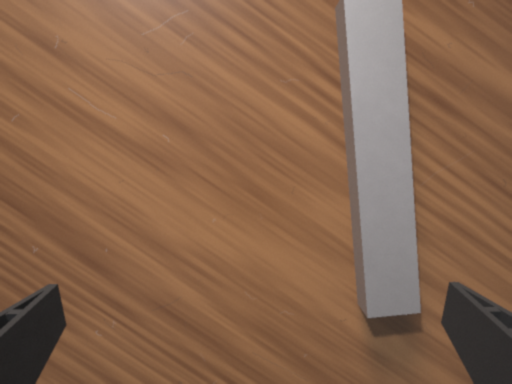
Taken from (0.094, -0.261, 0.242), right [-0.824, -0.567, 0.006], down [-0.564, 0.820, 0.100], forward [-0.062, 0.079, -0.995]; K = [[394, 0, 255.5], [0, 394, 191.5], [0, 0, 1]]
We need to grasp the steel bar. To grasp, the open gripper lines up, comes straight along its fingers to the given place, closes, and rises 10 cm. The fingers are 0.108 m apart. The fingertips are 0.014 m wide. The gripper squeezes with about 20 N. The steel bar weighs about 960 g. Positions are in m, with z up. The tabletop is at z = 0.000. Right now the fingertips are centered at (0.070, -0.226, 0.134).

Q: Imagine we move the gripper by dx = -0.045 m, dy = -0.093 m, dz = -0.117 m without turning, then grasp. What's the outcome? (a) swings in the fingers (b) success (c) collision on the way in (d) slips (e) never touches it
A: b

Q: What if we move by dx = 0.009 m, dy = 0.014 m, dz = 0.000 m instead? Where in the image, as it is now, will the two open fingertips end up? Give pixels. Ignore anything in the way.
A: (7, 328) and (388, 325)

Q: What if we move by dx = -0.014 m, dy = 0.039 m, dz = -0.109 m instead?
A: (140, 299) and (330, 298)

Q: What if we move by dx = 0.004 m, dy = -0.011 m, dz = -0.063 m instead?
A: (137, 224) and (383, 223)
